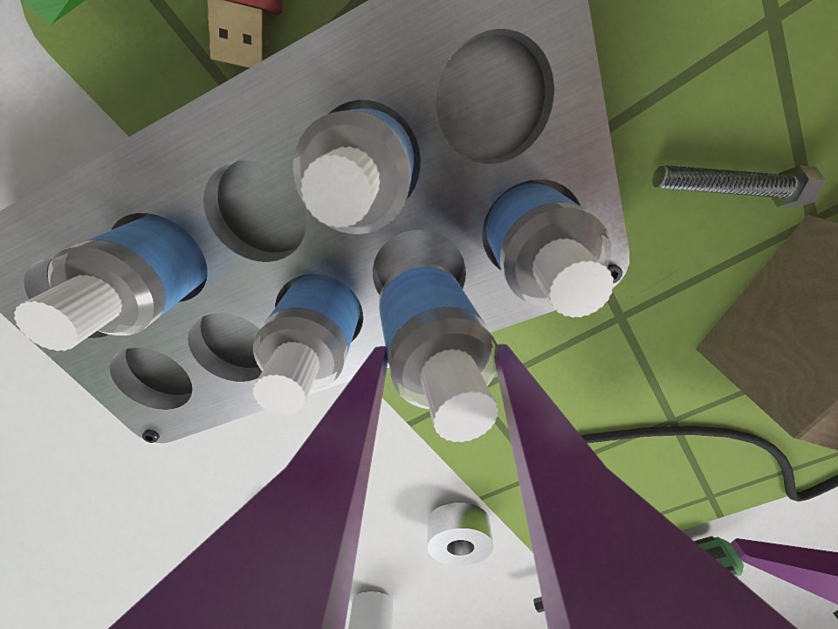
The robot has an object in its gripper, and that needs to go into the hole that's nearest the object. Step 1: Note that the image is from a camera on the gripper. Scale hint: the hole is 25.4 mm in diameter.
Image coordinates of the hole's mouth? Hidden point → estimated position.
[419, 275]
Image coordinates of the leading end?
[419, 299]
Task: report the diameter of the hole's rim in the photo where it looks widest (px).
93 px
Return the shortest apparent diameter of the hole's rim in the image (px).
86 px
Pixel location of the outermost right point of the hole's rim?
[465, 277]
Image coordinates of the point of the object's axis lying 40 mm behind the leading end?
[459, 401]
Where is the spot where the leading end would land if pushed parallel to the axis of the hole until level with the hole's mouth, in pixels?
[419, 290]
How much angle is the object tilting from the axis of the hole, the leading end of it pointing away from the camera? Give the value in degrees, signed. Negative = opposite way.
1
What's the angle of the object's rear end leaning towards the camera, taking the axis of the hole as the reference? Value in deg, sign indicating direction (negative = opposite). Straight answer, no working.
1
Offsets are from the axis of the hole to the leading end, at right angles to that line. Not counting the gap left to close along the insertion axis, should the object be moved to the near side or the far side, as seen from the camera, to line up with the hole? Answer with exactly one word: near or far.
near
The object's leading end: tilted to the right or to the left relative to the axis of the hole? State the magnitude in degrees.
Left, 11°
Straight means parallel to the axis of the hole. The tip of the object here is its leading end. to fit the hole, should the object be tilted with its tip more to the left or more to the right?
right
